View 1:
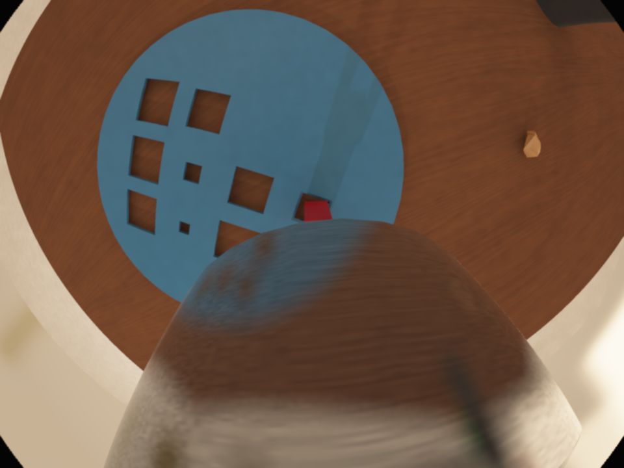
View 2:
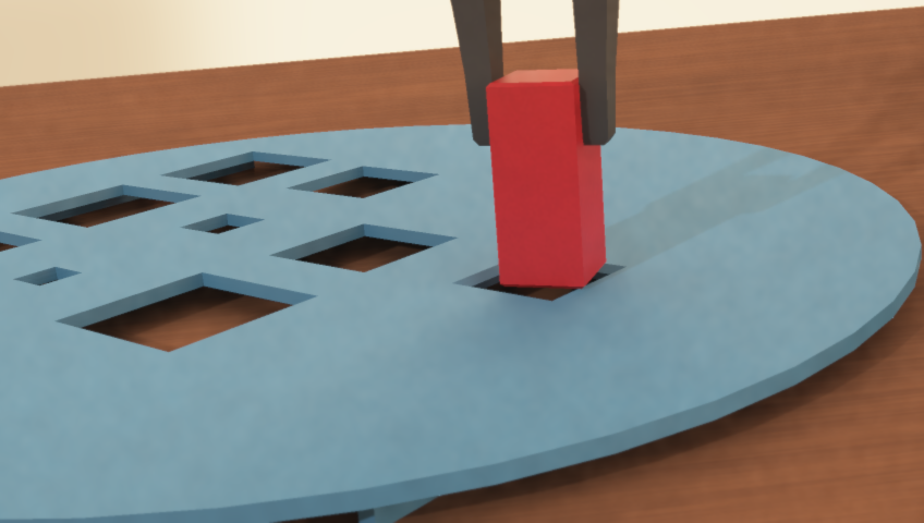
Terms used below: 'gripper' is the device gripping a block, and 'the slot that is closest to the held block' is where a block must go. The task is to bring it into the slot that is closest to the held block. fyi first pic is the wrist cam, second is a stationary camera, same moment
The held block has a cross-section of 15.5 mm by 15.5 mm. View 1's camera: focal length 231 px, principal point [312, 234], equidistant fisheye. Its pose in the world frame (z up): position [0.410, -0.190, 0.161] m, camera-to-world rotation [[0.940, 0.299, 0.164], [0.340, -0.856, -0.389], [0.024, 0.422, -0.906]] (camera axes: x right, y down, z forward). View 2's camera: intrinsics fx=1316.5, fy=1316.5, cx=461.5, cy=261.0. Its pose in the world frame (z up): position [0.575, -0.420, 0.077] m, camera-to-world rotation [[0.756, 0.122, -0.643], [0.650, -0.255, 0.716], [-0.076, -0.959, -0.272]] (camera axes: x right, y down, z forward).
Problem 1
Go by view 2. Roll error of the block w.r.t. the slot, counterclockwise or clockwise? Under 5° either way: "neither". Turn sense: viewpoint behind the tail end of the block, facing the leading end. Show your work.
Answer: Across its leading end, its midline runs from [517, 274] to [592, 277]
Matched to the slot, that would run from [523, 270] to [586, 281]
So it's rolled about 20° counterclockwise
So: counterclockwise
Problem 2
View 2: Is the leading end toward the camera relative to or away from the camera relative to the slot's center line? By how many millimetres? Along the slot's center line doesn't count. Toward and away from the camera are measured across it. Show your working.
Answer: View 2: leading end at [554, 275], slot at [539, 274]
View 1: leading end at [316, 211], slot at [311, 210]
Let g be the gap along the axis, d the offset away from view 2's camera, and s the offset to the right in view 2
s ≈ 2.7 mm
In view 2 it looks -0.3 mm out along the axis: 0.96 g + 0.29 d = -0.3
In view 1 it looks 1.0 mm out along the axis: 0.33 g - 0.91 d - 0.24 s = 1.0
Solving: g = 0.2 mm, d = -1.7 mm
So: toward, 1.7 mm
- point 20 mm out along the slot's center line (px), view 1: [312, 221]
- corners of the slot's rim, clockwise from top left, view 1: [302, 193], [329, 202], [319, 227], [293, 218]
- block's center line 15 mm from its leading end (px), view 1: [316, 219]
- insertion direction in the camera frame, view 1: [-0.02, -0.42, 0.91]
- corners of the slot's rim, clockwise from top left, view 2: [463, 282], [530, 254], [614, 267], [550, 297]
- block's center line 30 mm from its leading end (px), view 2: [544, 112]
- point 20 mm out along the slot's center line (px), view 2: [532, 168]
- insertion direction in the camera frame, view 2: [0.08, 0.96, 0.27]
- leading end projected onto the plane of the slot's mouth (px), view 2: [554, 276]
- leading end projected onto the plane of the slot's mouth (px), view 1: [316, 211]
